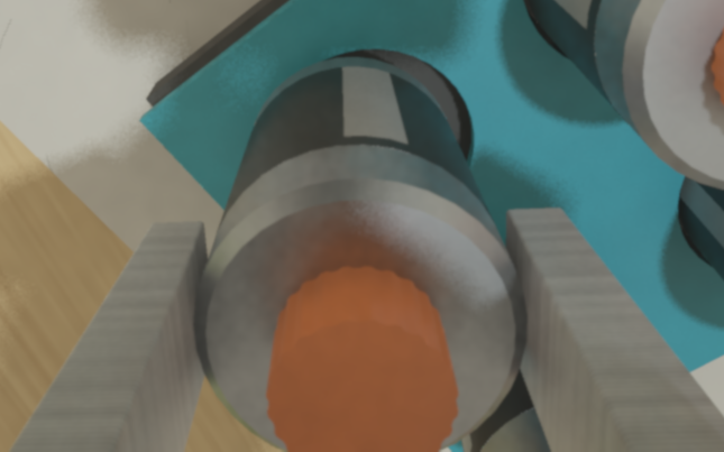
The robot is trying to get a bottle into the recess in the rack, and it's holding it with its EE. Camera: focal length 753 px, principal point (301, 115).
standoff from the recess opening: 6.5 mm
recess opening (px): (371, 146)
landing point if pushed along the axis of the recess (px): (349, 140)
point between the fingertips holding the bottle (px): (356, 275)
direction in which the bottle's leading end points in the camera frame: [0.05, -0.30, 0.95]
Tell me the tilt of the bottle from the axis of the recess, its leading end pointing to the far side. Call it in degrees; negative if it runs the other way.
6
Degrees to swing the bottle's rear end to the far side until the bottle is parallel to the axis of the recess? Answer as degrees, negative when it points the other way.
6
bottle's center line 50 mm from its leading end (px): (355, 264)
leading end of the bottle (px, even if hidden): (350, 152)
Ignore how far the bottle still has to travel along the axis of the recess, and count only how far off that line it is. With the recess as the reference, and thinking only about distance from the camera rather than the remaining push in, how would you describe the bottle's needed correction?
Further from the camera
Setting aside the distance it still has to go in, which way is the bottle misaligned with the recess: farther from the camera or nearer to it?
Nearer
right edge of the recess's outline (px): (474, 138)
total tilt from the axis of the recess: 6°
